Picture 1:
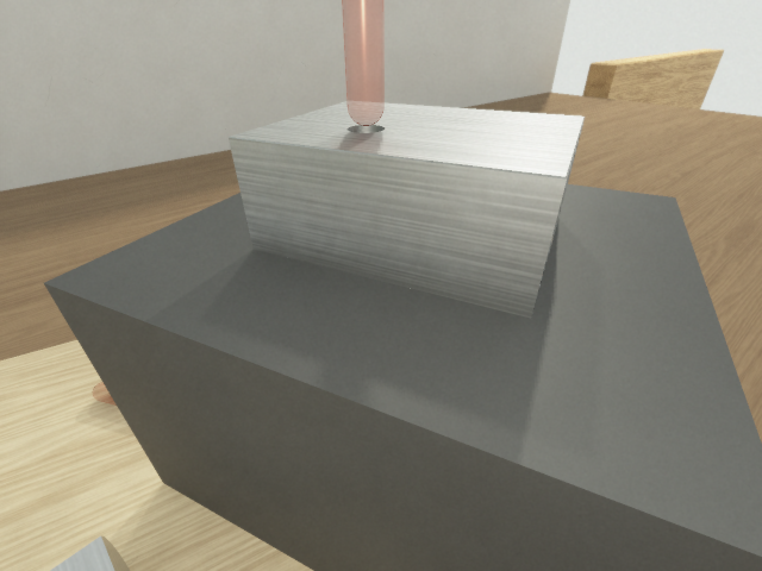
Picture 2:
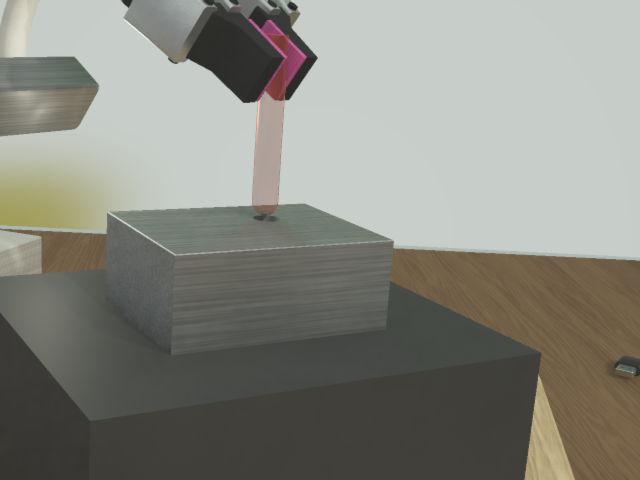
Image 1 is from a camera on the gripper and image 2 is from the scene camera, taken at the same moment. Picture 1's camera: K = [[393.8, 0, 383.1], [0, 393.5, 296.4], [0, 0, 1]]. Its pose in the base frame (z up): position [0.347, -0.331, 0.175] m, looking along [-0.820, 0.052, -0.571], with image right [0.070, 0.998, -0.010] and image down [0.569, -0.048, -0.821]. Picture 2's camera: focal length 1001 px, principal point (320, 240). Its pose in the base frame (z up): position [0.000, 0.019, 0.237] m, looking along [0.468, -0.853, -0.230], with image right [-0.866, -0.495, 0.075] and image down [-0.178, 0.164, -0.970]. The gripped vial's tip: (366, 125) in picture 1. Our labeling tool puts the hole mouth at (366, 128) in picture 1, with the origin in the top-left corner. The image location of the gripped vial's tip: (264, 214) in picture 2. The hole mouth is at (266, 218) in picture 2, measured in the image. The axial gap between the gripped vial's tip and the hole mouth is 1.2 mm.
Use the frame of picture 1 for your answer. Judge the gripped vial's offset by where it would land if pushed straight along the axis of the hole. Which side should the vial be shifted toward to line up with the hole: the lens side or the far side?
the far side

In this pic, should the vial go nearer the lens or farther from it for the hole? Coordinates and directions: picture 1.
Farther
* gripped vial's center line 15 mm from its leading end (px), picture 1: (364, 69)
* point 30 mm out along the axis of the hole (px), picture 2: (271, 147)
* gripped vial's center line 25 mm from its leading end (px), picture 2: (267, 155)
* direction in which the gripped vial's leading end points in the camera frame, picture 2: [-0.07, 0.97, 0.24]
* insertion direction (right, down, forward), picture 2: [-0.08, 0.97, 0.23]
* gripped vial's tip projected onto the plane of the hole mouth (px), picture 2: (264, 217)
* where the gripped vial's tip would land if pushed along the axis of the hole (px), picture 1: (366, 129)
